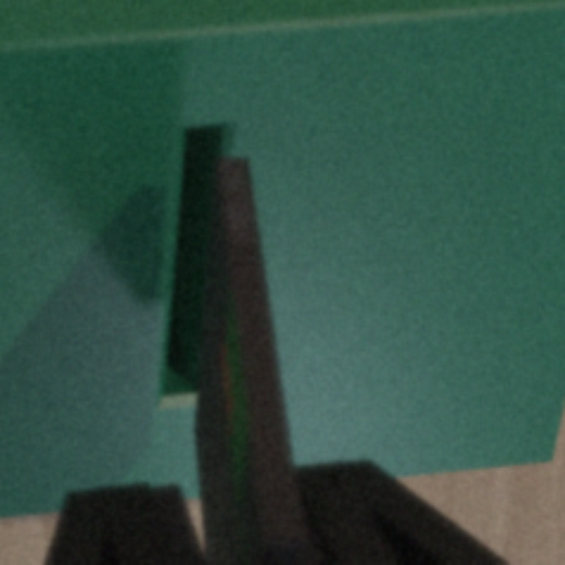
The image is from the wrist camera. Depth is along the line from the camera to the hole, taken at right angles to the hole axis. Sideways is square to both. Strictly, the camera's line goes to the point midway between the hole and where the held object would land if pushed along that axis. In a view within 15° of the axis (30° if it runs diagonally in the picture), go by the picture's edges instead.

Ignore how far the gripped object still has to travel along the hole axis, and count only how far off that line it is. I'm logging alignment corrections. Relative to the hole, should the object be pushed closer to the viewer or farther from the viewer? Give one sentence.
It should be pushed farther from the viewer.
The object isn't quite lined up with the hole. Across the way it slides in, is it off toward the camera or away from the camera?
toward
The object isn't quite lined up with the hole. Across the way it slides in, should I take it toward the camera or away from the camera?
away
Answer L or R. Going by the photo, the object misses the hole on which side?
R
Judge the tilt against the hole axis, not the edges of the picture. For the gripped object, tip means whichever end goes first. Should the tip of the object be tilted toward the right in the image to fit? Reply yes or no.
no
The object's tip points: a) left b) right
b
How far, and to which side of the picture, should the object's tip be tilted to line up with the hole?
11° to the left
